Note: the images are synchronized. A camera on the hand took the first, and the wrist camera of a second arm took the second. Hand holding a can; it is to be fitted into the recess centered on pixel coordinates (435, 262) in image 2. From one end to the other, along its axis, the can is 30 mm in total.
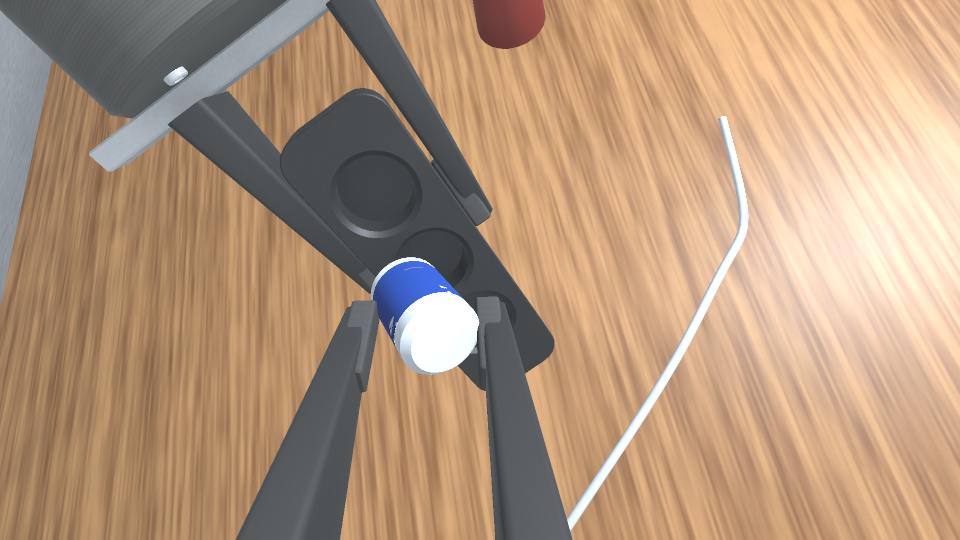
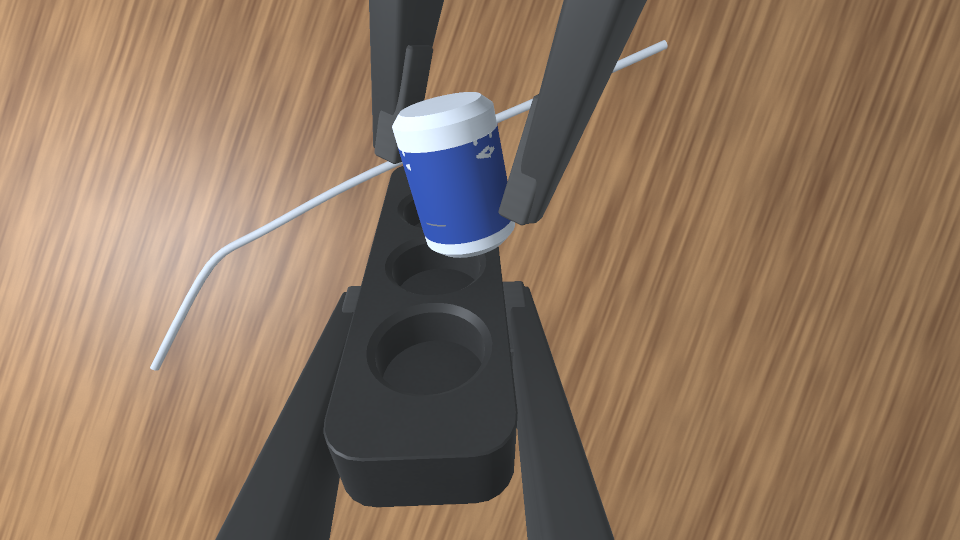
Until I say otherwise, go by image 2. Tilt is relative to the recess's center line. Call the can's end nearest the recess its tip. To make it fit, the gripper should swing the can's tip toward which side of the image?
Left
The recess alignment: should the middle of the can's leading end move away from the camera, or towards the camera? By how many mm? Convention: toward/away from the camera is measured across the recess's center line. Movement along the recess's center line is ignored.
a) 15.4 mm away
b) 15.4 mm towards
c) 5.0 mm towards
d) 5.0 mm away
d
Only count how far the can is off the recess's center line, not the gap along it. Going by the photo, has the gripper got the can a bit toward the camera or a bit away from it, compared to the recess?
A bit toward the camera, 5.0 mm.
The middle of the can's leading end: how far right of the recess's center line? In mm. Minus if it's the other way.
9.0
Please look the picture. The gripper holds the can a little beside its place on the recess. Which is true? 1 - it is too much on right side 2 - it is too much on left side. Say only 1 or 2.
1
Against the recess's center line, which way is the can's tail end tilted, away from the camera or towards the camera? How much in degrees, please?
7.1° away
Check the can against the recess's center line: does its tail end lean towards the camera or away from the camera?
away
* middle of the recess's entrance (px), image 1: (434, 265)
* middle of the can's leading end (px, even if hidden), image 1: (404, 287)
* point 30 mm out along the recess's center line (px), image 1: (452, 317)
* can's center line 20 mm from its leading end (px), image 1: (429, 321)
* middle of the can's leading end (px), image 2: (472, 238)
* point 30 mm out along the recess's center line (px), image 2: (425, 146)
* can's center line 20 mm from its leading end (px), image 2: (451, 153)
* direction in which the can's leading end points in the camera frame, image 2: [0.20, 0.83, 0.52]
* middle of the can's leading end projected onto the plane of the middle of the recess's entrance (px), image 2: (473, 272)
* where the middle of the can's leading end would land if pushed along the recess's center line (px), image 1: (401, 272)
